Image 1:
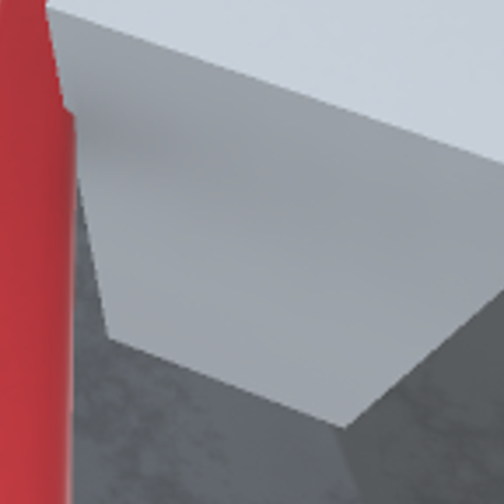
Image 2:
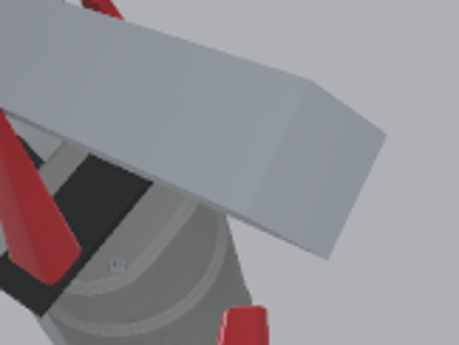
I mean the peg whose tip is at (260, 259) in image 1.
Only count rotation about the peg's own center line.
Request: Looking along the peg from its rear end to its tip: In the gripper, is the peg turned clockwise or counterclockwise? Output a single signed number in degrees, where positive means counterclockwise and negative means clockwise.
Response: -20

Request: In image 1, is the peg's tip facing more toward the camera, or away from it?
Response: away

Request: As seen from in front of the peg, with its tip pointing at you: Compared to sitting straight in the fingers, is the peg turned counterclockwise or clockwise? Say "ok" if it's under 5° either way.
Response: counterclockwise

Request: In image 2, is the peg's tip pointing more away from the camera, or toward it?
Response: toward
